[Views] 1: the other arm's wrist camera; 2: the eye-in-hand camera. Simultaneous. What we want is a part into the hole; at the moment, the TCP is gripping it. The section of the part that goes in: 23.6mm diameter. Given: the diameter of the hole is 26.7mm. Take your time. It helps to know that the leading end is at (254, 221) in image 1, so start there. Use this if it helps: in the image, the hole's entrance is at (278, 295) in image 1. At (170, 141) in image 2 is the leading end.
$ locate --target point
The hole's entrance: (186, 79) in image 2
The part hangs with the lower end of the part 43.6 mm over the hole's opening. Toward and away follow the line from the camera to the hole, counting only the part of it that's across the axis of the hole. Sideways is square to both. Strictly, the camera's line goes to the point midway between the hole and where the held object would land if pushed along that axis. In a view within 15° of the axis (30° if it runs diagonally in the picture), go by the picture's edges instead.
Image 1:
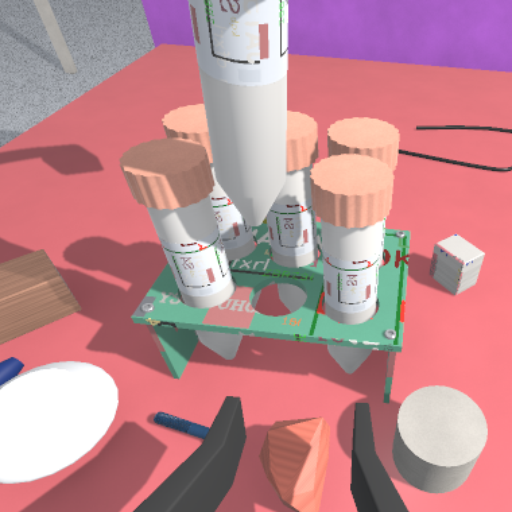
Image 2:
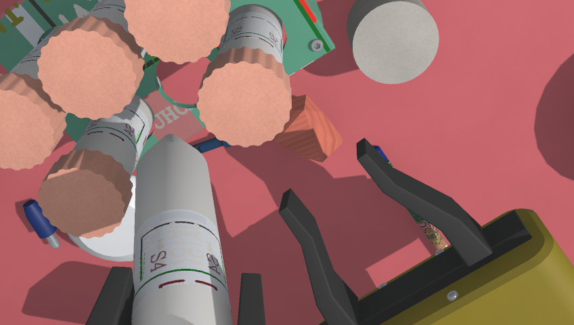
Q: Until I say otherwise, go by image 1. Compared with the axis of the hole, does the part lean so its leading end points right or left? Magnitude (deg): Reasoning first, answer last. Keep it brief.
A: Leading end at (254, 221)
50 mm back along its center line: (245, 90)
If it were straight, that would be at (227, 77)
The difference has a component of 15.5 px right
At about 3.52 px/mm, that's 15.5 / 3.52 = 4.4 mm
Its back end leans asin(4.4 / 50) = 5° that way, so its leading end points left
Answer: 5° left

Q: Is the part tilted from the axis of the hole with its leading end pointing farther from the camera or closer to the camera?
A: Farther

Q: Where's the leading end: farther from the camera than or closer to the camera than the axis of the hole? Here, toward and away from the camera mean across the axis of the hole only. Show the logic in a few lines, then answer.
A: Image 1: leading end at (254, 221), hole at (278, 295)
Image 2: leading end at (170, 141), hole at (186, 79)
Let g be the gap along the axis, d the offset away from image 1's camera, and s the offset to the right in image 1
s ≈ -4.5 mm
In image 1 it looks 29.6 mm out along the axis: 0.73 g + 0.69 d + 0.01 s = 29.6
In image 2 it looks 1.9 mm across the axis (right is positive): -0.97 d + 0.22 s = 1.9
Solving: g = 43.4 mm, d = -3.0 mm
Answer: Closer
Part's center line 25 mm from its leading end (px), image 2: (173, 179)
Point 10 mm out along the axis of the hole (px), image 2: (183, 89)
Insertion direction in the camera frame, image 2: [-0.01, -0.51, 0.86]
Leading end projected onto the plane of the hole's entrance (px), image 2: (187, 91)
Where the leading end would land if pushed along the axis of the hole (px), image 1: (269, 301)

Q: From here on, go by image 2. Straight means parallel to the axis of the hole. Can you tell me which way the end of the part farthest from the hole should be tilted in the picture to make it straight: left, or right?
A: Left

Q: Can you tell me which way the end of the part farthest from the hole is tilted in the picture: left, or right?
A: Right
